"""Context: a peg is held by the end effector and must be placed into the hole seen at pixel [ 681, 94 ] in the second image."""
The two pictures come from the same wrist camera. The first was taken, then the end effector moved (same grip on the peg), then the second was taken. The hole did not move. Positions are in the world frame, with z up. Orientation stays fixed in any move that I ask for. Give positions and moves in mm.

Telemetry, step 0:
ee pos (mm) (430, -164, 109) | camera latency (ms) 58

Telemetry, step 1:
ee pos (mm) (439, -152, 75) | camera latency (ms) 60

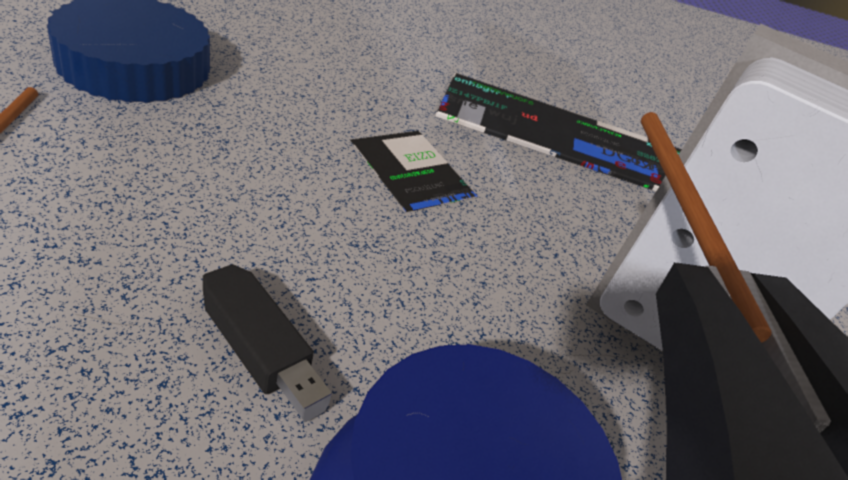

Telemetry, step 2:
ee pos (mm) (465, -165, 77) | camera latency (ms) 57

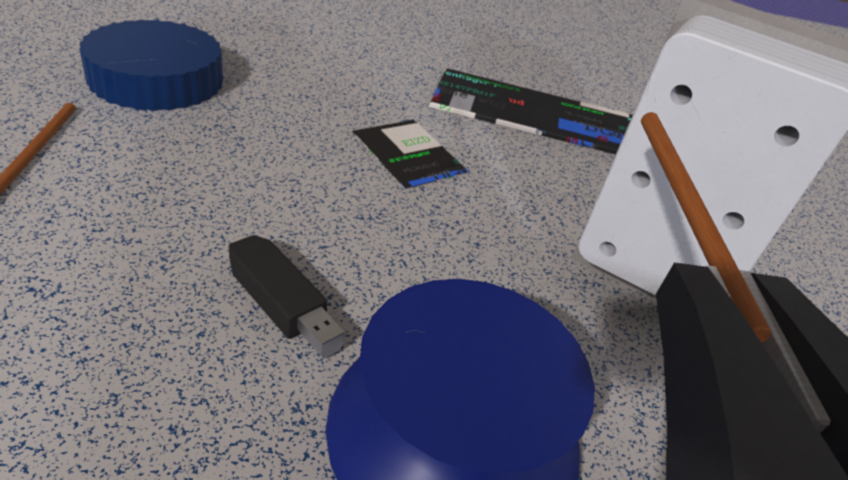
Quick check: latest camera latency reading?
57 ms
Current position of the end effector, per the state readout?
(465, -165, 77)
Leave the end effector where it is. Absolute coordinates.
(465, -165, 77)
